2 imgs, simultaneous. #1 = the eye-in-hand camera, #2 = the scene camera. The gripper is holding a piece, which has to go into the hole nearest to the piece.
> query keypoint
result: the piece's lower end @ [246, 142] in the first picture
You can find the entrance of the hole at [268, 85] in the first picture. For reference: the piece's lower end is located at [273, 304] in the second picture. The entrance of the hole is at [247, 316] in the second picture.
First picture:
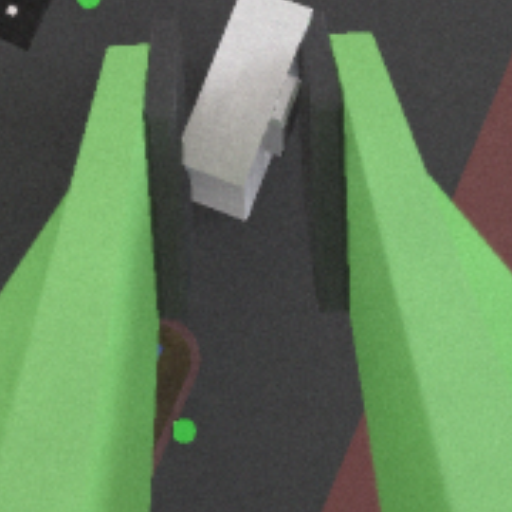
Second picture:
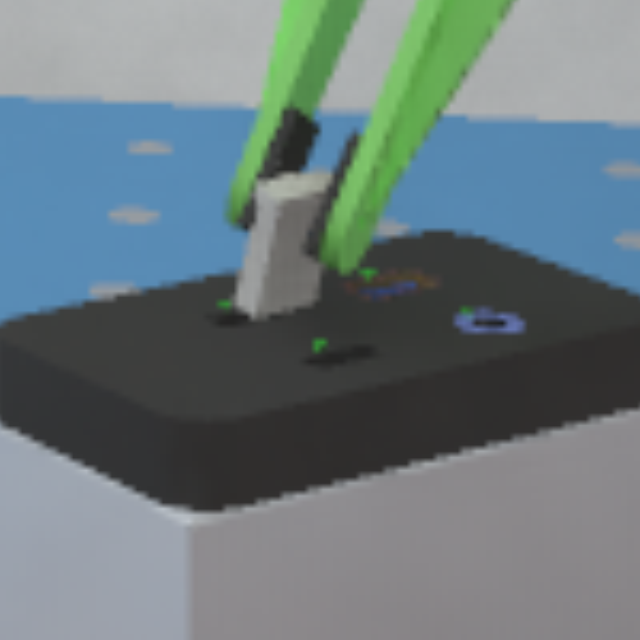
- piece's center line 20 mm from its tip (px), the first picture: [243, 92]
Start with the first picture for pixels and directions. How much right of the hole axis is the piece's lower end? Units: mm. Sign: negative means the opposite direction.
-2
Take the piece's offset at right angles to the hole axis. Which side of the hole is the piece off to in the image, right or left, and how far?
Left, 2 mm
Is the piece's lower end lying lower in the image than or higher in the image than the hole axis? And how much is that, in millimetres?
lower, 5 mm
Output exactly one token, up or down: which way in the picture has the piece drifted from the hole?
down
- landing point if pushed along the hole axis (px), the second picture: [273, 309]
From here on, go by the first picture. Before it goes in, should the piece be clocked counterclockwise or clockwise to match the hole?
clockwise
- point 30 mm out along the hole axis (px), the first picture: [374, 42]
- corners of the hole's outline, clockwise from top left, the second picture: [203, 318], [268, 304], [290, 313], [225, 327]
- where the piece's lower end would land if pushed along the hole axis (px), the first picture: [243, 143]
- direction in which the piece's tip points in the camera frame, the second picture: [-0.12, 0.90, 0.42]
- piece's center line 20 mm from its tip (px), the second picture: [297, 199]
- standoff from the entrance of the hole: 1 mm
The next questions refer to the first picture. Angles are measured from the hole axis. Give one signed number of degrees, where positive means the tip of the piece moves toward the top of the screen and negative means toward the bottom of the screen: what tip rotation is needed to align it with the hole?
7
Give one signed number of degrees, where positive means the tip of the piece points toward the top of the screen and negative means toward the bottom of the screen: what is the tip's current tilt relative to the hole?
-7
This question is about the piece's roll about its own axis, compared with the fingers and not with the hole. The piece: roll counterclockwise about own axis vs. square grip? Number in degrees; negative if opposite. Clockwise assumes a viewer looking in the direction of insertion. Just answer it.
-24
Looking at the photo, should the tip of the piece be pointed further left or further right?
It should be pointed further left.
